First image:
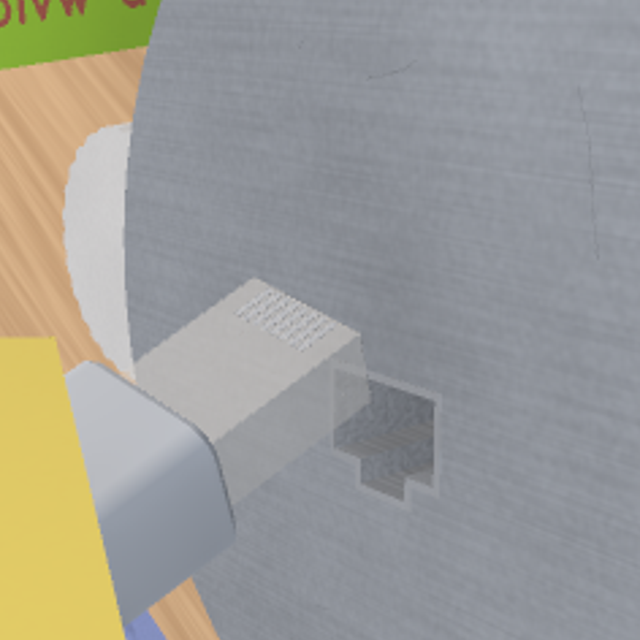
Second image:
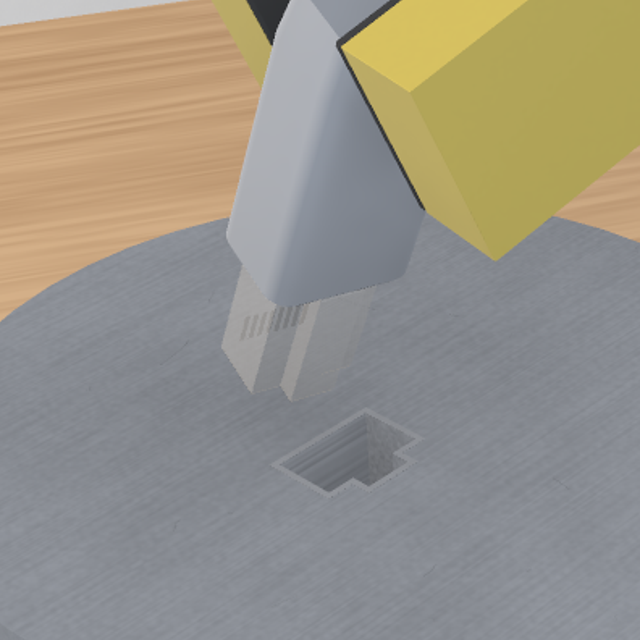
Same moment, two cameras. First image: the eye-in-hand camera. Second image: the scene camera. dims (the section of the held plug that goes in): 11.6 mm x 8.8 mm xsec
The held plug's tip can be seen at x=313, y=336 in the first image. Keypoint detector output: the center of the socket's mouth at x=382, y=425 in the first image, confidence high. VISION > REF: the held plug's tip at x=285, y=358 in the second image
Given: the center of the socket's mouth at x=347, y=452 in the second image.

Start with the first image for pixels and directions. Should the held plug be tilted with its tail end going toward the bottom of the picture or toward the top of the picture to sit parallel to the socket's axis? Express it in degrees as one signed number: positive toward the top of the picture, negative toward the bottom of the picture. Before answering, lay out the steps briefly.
Tip at x=313, y=336
20 mm back along its center line: x=111, y=485
If it were straight, that would be at x=86, y=395
The difference has a component of 93.4 px toward the bottom of the picture
At about 13.9 px/mm, that's 93.4 / 13.9 = 6.7 mm
Its tail end leans asin(6.7 / 20) = 20° that way, so its tip points toward the top of the picture
So: 20
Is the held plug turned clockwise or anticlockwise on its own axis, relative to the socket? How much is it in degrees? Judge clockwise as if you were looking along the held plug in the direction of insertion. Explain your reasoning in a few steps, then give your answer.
Across its tip, its midline runs from x=263, y=309 to x=367, y=366
Matched to the socket, that would run from x=267, y=323 to x=364, y=351
So it's rolled about 13° clockwise
So: Clockwise, 13°
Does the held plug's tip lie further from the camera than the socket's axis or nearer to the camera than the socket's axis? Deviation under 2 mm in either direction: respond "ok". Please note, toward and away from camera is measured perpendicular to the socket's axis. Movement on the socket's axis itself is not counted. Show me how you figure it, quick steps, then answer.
The first image: tip at x=313, y=336, socket at x=382, y=425
The second image: tip at x=285, y=358, socket at x=347, y=452
Let g be the gap along the axis, d the offset away from the first image's camera, and s the offset downward in the first image
s ≈ -8.1 mm
In the first image it looks 3.1 mm out along the axis: 0.8 g + 0.6 d + 0.02 s = 3.1
In the second image it looks 9.9 mm out along the axis: 0.82 g - 0.52 d - 0.25 s = 9.9
Solving: g = 7.1 mm, d = -4.0 mm
So: Nearer
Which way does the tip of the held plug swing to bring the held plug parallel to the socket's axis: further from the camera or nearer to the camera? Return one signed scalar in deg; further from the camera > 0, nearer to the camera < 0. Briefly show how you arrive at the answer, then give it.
If it were straight, the held plug would be seen about 55° from end-on
It's seen about 63° from end-on
Its tail end leans 63 - 55 = 8° further from the camera, so its tip points nearer to the camera
So: 8
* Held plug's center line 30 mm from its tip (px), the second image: x=349, y=140
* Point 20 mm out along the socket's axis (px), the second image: x=337, y=280
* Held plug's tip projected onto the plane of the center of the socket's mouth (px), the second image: x=290, y=416
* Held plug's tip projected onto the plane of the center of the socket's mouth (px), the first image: x=387, y=317
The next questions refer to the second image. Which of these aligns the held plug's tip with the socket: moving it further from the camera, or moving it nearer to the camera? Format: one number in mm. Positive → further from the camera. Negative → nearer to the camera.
-7.1
